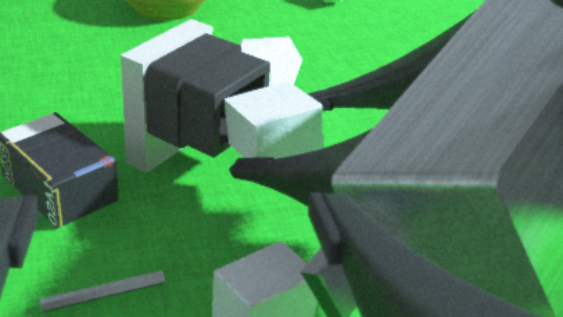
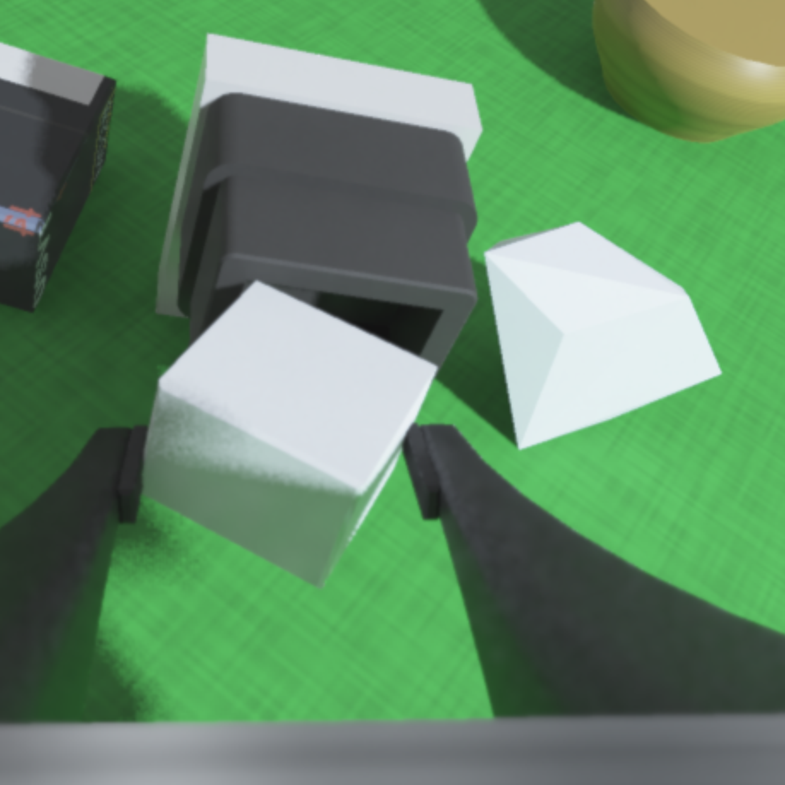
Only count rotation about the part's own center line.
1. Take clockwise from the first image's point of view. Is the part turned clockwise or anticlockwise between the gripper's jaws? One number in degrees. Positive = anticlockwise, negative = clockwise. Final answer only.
-14
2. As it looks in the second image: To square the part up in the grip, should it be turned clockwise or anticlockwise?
anticlockwise
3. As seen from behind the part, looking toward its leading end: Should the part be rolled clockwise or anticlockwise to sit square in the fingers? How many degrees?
anticlockwise, 14 deg
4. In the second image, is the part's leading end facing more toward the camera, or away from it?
away
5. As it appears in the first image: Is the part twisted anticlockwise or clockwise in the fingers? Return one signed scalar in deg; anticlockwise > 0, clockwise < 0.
-14
